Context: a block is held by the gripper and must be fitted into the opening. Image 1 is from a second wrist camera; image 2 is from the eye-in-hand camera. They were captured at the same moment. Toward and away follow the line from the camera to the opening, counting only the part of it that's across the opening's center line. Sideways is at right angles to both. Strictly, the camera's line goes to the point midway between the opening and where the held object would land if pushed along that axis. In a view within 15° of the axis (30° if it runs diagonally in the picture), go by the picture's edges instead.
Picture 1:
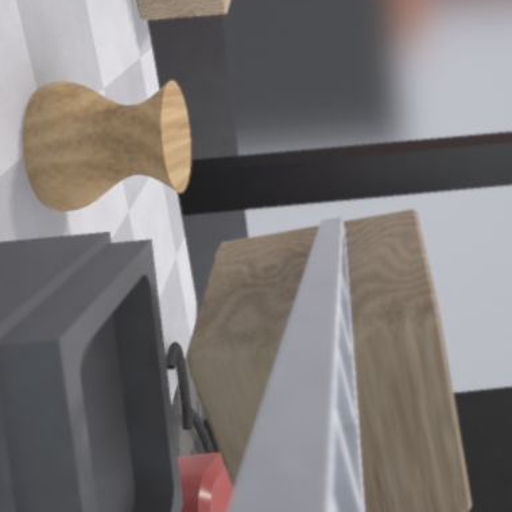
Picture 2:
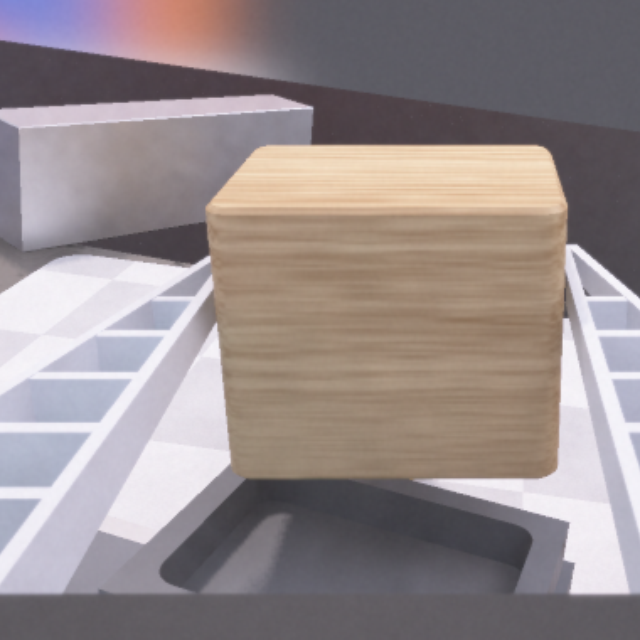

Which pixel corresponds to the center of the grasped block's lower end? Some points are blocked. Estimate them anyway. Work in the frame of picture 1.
[236, 386]

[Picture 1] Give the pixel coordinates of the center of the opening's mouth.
[135, 440]

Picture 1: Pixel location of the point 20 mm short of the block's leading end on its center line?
[329, 370]

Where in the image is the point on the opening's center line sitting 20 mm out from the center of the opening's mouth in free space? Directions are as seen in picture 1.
[243, 428]

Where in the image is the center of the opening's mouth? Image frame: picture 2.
[357, 552]

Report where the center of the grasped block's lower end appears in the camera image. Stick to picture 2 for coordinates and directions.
[401, 419]

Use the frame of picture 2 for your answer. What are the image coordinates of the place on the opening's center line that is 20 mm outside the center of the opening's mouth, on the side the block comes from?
[367, 443]

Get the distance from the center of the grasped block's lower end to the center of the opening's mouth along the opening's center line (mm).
16 mm

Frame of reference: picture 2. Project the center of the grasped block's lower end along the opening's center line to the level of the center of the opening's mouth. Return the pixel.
[393, 501]

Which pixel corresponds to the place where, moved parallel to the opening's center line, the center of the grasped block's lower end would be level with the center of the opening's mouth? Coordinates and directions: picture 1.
[158, 394]

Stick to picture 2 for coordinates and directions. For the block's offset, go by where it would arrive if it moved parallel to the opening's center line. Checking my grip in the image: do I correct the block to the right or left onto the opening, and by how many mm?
Left, 5 mm

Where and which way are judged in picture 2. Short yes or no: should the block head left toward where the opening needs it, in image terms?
Yes

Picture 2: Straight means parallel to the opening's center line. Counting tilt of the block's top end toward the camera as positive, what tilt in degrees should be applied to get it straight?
-2°

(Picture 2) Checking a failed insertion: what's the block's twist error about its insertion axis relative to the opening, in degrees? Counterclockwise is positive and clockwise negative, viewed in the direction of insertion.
16°

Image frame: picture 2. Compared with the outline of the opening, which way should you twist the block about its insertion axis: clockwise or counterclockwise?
Twist it clockwise.

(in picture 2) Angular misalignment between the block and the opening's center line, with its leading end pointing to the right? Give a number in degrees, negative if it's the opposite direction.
7

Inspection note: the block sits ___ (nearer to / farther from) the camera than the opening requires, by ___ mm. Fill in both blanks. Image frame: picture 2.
Farther from, 15 mm

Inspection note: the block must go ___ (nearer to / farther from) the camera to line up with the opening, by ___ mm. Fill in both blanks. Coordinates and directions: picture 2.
Nearer to, 15 mm
